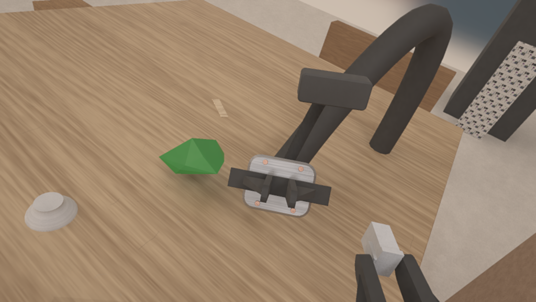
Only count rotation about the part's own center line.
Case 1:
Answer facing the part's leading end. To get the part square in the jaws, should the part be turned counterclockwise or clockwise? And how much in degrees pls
16.7 degrees clockwise
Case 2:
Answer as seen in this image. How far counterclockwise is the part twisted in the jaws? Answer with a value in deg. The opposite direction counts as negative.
-16.7
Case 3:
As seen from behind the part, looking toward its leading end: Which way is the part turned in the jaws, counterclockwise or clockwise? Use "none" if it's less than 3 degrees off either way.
clockwise
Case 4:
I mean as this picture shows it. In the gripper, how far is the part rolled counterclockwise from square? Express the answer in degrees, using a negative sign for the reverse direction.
-16.7
